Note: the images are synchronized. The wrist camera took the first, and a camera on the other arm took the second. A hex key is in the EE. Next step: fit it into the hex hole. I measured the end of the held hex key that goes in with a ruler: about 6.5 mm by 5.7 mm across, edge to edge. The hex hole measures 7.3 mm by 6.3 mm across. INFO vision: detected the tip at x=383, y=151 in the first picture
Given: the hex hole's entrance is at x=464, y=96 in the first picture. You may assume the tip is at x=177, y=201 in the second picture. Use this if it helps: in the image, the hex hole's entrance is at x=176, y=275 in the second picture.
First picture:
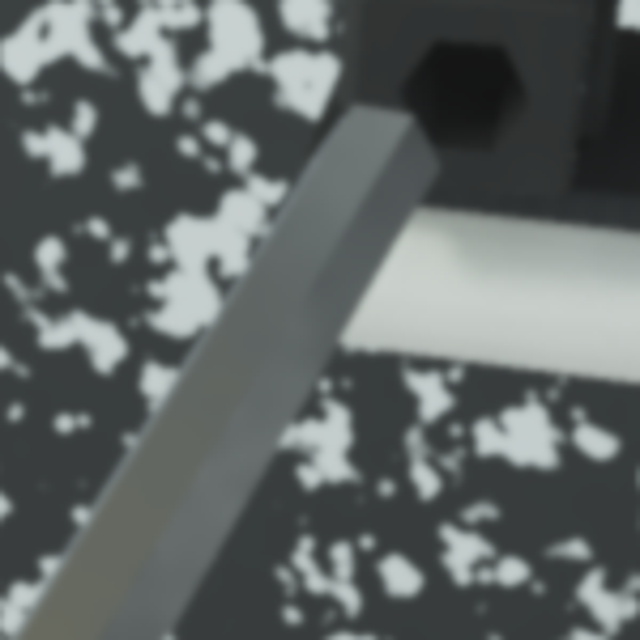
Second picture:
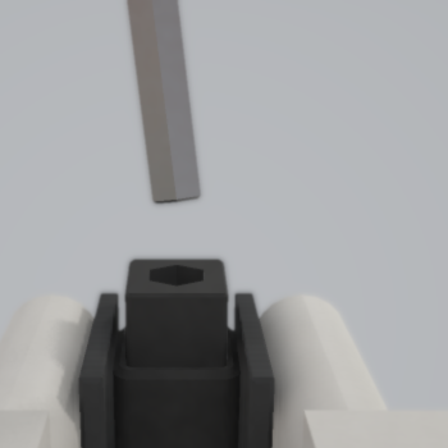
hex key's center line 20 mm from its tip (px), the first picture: x=254, y=363
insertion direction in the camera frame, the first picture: [0.22, -0.59, 0.78]
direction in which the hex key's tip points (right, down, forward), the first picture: [0.41, -0.64, 0.65]
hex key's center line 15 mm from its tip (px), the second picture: x=161, y=68
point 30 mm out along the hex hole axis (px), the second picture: x=176, y=2
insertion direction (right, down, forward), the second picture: [0.00, 0.92, 0.39]
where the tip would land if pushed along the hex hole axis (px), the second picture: x=177, y=264
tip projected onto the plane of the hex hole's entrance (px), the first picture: x=398, y=89

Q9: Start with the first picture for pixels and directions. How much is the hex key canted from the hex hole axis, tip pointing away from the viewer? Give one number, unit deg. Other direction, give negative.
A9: -9

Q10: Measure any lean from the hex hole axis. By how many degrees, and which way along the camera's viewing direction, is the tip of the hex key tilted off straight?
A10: 9° toward the camera

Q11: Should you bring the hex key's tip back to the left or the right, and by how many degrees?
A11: The left, 11°

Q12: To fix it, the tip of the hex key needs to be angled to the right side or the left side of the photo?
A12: It needs to be angled to the left side.

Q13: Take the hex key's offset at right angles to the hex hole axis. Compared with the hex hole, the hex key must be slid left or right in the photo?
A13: Right

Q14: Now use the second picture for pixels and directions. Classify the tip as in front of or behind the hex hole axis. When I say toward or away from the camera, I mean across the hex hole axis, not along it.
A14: behind

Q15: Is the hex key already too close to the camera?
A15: No

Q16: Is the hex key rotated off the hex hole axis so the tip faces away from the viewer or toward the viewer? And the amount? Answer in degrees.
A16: toward, 12°

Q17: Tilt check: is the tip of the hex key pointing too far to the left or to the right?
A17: right
